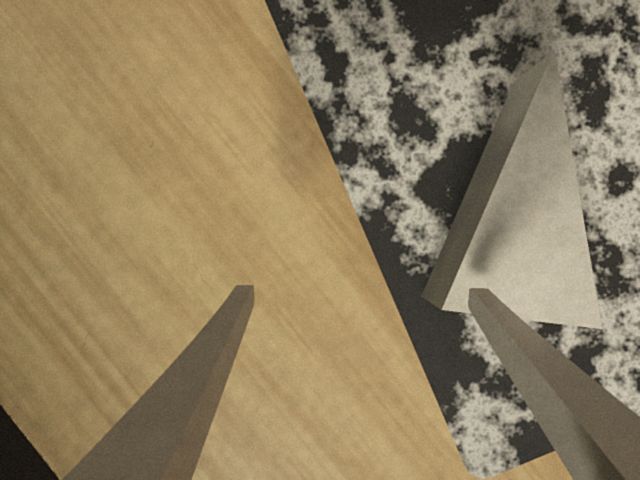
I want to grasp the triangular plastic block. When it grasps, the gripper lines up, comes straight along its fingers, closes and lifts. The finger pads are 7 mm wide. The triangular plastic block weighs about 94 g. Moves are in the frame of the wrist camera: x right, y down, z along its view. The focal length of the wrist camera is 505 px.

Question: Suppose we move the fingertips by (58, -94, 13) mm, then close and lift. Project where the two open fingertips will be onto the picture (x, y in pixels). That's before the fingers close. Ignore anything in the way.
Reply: (422, 24) and (622, 24)

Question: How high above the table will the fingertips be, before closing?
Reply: 36 mm

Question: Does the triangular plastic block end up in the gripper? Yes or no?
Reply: No

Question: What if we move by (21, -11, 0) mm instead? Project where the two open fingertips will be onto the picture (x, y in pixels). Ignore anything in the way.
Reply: (318, 259) and (533, 261)

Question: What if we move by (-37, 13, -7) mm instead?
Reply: (133, 338) and (356, 341)
